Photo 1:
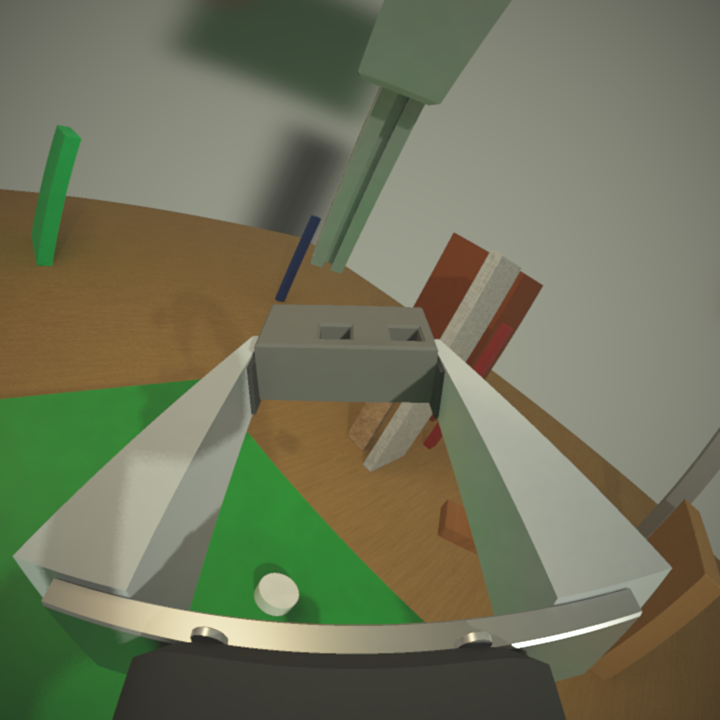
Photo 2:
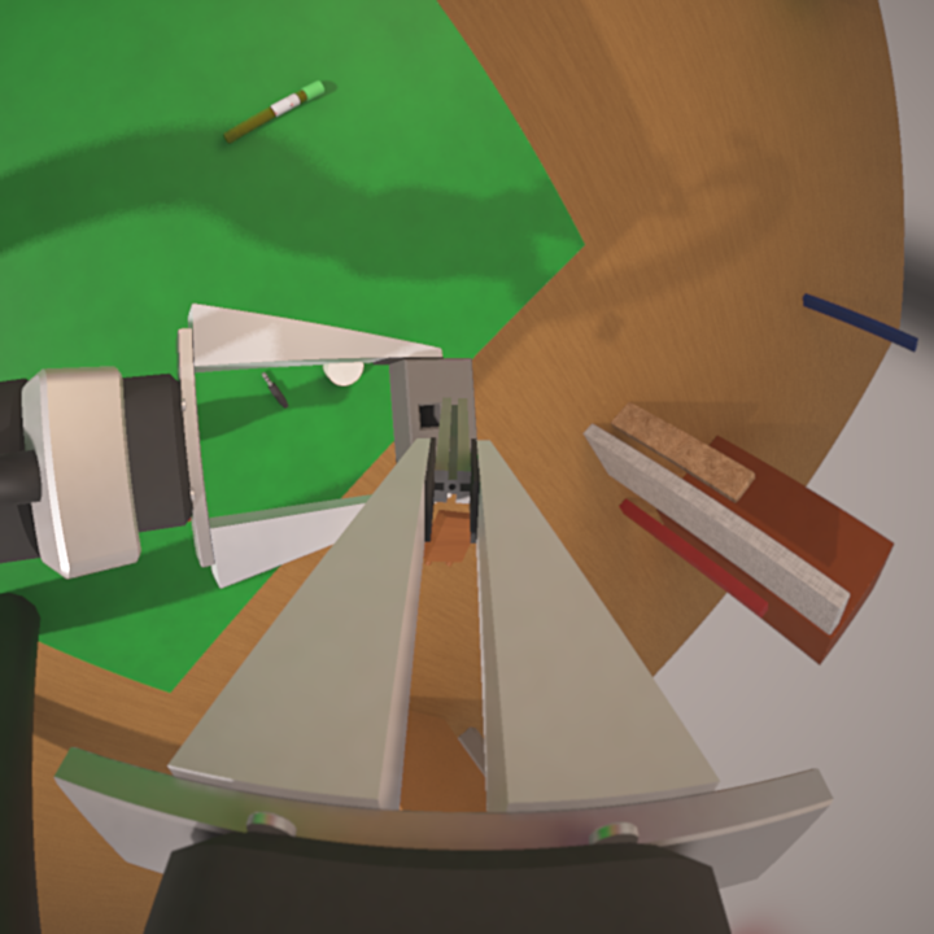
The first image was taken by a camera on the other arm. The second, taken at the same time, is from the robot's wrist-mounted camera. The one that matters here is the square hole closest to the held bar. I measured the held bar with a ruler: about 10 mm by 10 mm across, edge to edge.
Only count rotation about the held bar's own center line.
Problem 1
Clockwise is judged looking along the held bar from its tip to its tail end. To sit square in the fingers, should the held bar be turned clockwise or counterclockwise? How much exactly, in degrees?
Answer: 0 deg
